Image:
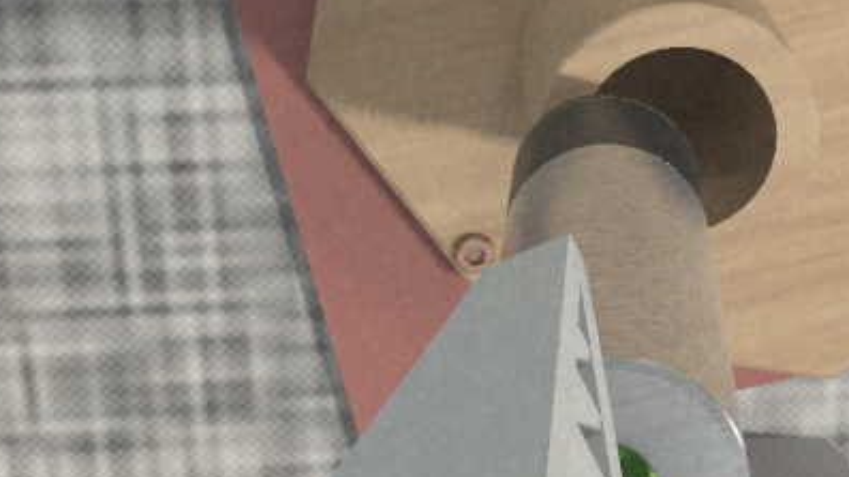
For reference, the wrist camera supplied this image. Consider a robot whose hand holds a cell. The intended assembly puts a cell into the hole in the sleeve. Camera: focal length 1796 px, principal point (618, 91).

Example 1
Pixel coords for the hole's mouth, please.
(678, 142)

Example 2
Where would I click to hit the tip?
(605, 182)

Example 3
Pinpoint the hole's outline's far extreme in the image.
(703, 229)

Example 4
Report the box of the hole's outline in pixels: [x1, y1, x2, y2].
[578, 47, 776, 233]

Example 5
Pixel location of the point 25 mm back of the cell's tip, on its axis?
(606, 264)

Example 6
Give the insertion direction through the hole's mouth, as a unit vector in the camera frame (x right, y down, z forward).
[-0.10, -0.33, 0.94]

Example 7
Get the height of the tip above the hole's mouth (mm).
2.1

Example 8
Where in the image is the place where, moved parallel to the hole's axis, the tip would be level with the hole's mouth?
(603, 175)

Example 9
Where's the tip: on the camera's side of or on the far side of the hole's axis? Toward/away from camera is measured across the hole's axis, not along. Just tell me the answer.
far side

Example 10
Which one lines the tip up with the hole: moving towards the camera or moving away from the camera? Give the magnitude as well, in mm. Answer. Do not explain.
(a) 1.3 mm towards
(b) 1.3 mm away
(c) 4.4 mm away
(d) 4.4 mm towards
a

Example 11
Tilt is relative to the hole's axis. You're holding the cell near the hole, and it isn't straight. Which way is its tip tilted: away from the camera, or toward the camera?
away

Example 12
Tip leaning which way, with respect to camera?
Away from the camera.

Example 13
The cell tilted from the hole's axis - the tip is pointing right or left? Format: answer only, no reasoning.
right
